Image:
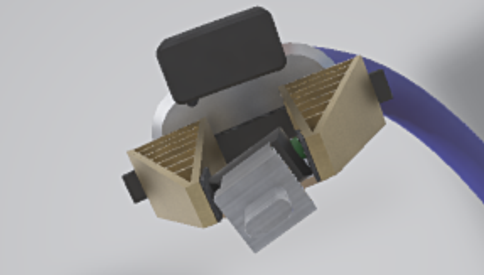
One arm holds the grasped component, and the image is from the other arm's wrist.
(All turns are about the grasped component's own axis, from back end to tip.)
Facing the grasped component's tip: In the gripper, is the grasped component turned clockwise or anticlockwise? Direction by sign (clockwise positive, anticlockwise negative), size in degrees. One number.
-13.9
